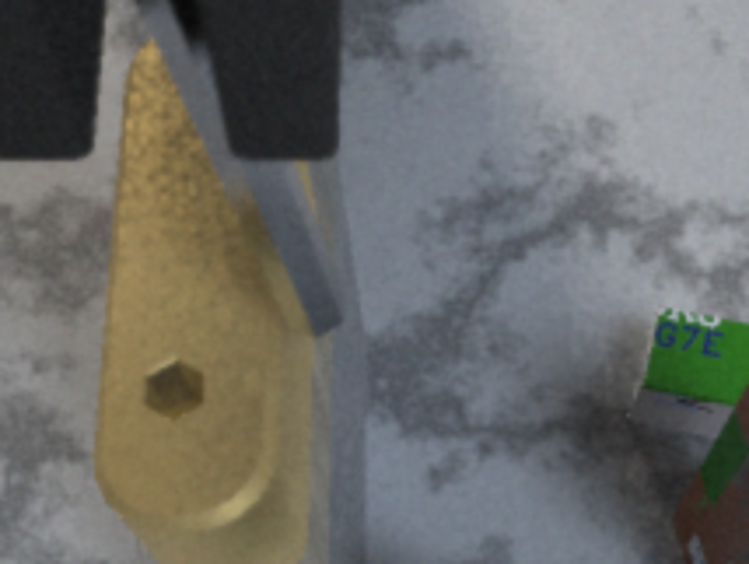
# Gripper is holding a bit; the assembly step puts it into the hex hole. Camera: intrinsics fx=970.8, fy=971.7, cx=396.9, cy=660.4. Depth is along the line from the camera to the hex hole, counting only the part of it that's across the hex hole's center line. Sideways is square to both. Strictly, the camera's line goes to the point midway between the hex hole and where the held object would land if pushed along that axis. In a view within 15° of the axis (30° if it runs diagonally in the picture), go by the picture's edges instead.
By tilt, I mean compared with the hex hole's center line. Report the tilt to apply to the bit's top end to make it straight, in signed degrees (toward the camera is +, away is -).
+9°

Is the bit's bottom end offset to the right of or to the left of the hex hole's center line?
Right
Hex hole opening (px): (173, 388)
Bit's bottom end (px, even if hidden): (318, 315)
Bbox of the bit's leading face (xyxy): [295, 294, 342, 336]
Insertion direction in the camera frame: [0.05, 0.25, 0.97]
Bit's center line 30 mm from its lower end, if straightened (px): (271, 103)
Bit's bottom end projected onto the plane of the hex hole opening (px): (321, 326)
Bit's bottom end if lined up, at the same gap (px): (168, 379)
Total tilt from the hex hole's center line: 11°
